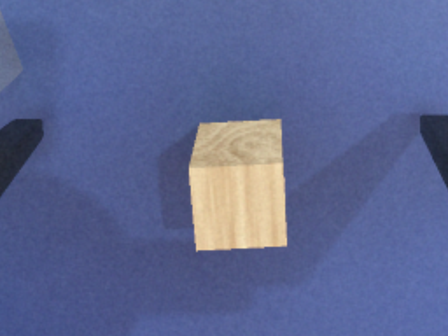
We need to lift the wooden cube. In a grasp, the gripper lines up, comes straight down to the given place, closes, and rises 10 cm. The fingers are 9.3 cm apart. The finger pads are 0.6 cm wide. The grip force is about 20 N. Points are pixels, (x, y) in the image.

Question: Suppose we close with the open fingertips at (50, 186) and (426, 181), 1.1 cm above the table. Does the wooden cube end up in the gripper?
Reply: Yes.
